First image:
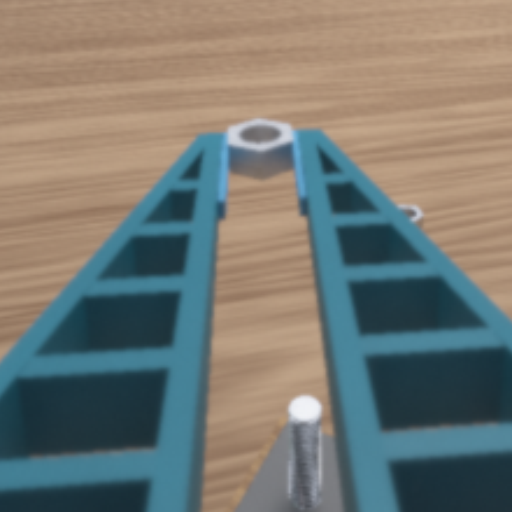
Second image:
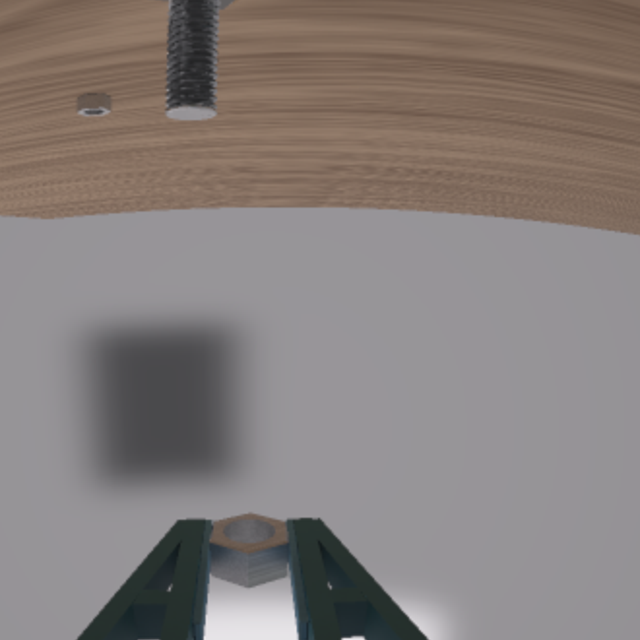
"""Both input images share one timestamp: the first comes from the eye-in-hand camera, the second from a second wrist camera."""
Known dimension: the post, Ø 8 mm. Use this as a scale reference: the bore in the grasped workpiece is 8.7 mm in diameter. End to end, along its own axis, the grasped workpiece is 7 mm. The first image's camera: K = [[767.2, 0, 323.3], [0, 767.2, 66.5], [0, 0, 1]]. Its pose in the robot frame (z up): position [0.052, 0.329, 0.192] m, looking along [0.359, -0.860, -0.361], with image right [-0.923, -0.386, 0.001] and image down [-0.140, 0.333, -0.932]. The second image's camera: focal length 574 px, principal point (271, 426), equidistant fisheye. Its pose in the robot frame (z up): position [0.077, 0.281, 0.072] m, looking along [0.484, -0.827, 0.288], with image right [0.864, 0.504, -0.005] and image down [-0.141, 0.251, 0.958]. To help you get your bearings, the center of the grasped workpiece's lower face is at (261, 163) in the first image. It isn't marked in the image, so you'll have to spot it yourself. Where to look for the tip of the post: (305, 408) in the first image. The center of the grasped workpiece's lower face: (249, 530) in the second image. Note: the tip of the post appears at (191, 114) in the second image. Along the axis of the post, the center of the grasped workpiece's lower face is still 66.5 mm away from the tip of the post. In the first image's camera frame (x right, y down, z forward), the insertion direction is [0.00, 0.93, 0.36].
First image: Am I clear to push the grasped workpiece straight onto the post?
No. Shift the grasped workpiece 8.5 mm to the right and 0.6 mm away from the viewer. Then push it straight on.

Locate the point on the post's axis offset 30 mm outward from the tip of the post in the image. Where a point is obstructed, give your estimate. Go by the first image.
(303, 305)

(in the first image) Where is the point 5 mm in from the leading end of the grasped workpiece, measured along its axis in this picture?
(260, 141)

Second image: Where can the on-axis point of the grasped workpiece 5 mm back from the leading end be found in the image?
(249, 556)

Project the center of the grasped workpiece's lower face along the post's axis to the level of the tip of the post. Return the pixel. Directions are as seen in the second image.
(248, 113)

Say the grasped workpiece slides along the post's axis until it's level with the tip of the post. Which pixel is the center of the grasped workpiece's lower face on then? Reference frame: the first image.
(269, 412)
